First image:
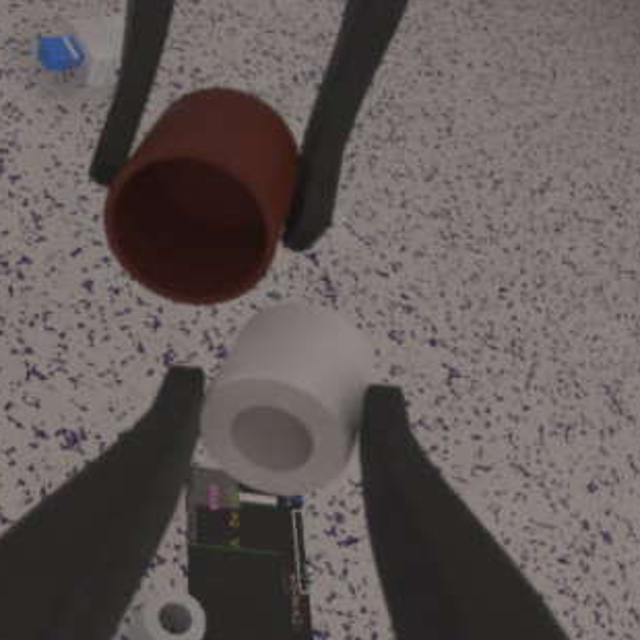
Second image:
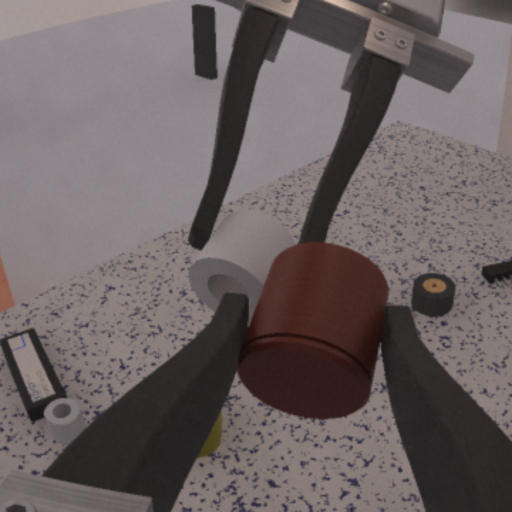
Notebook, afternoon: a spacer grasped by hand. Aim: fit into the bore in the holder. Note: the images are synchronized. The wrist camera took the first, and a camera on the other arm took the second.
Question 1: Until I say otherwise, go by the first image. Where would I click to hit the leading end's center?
(304, 364)
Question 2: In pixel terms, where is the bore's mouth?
(188, 230)
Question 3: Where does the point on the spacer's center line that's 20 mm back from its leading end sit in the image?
(272, 436)
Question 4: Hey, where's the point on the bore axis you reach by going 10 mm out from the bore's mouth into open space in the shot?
(173, 260)
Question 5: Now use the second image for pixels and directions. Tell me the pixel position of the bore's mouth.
(328, 285)
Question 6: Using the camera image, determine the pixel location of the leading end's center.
(229, 291)
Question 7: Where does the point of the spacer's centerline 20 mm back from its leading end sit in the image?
(258, 243)
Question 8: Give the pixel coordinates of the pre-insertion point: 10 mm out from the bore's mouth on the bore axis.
(336, 256)
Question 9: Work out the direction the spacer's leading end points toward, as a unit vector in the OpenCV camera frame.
[-0.32, 0.57, -0.76]
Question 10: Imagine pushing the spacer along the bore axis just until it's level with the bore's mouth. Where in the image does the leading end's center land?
(225, 299)
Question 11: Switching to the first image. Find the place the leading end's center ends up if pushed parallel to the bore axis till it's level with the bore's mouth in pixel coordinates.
(306, 354)
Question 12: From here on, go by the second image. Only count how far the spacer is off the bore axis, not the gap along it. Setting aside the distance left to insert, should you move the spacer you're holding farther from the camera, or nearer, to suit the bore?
Nearer
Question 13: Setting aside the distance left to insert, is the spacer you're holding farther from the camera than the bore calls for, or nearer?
Farther
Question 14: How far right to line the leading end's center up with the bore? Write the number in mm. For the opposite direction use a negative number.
23.5
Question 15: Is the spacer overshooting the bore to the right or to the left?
left
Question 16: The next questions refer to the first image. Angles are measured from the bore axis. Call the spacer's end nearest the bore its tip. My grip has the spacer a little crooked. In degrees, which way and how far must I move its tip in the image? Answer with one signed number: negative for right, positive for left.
7.1°
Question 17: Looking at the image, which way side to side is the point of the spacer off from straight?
Right
